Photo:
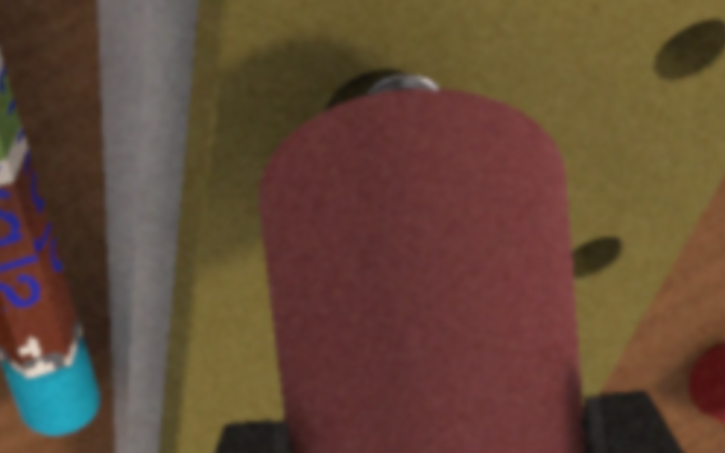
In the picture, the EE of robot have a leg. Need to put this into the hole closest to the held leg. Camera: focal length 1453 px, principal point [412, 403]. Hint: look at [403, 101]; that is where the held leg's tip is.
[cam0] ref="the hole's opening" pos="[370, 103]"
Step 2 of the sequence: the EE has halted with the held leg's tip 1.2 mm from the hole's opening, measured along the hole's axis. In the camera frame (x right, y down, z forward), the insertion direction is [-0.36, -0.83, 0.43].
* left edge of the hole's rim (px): [329, 123]
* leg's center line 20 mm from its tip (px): [419, 267]
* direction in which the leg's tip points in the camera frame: [-0.08, -0.85, 0.52]
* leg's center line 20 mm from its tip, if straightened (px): [481, 264]
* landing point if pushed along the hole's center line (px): [399, 91]
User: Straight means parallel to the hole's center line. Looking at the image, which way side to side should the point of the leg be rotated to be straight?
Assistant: Left
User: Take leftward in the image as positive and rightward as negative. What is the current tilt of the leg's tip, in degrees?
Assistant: -15°
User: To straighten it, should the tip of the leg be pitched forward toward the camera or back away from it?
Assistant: The tip should be pitched forward toward the camera.
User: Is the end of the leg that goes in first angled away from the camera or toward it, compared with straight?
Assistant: away
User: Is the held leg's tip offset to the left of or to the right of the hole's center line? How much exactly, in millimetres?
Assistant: 3 mm right
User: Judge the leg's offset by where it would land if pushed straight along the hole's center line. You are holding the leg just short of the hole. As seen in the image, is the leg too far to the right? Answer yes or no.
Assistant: Yes
